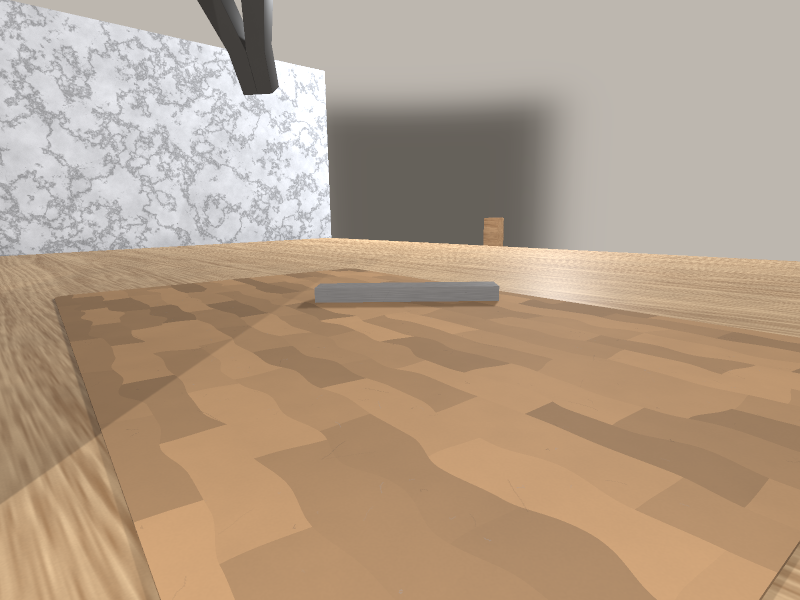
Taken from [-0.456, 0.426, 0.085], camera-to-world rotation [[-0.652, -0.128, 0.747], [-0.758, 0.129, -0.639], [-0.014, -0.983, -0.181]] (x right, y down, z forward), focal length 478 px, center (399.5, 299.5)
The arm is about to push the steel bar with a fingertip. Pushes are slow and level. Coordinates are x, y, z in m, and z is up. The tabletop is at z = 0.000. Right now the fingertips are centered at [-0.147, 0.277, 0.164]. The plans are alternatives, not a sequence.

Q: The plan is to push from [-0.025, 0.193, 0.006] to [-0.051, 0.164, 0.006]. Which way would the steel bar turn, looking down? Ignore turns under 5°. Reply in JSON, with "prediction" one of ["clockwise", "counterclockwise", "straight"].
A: {"prediction": "straight"}

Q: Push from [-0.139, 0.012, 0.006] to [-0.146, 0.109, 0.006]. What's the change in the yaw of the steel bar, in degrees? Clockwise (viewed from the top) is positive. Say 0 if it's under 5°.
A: 33

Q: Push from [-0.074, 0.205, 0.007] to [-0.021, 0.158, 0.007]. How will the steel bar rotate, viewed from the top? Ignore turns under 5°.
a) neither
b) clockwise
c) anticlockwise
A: b

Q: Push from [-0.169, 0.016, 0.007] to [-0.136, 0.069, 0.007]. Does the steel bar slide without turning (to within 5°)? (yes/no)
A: yes

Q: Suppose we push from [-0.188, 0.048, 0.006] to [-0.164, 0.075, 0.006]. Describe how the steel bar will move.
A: It slides along with almost no turn.

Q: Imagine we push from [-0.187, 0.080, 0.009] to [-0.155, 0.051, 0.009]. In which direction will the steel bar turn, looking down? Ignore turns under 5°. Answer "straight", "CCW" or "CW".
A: CCW
